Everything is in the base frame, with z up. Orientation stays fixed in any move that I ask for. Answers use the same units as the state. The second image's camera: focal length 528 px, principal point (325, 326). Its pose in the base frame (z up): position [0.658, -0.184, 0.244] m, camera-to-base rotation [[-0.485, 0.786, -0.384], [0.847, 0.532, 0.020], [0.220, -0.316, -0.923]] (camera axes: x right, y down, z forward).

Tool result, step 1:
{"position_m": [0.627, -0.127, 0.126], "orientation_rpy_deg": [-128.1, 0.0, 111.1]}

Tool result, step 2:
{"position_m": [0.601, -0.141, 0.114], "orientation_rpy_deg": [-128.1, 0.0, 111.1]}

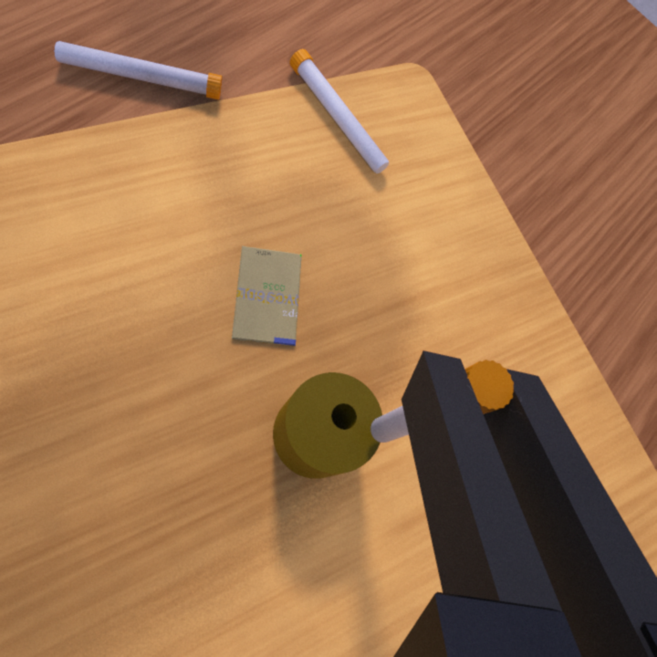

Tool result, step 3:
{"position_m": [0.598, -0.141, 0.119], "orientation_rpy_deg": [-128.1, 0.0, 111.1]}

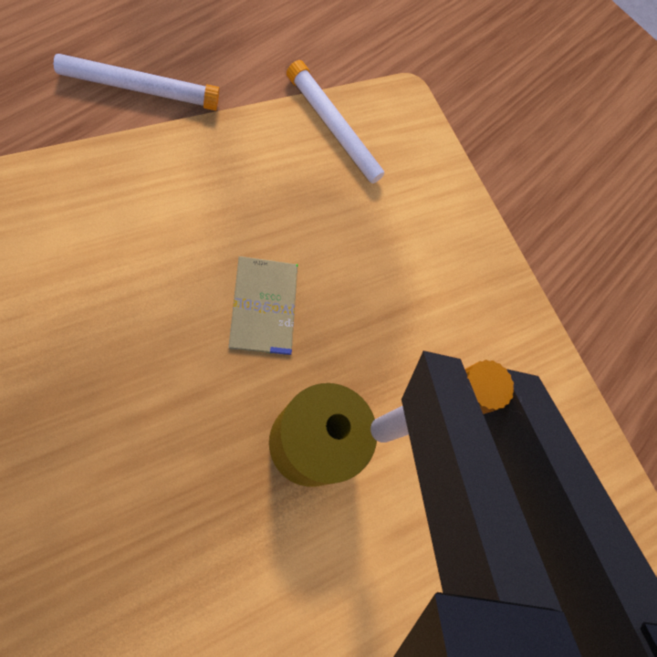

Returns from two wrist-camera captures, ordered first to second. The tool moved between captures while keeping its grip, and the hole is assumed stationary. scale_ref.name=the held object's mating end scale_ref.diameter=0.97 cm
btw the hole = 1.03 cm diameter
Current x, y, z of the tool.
[0.598, -0.141, 0.119]
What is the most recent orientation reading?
[-128.1, 0.0, 111.1]
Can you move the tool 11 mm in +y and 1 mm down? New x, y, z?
[0.598, -0.130, 0.118]
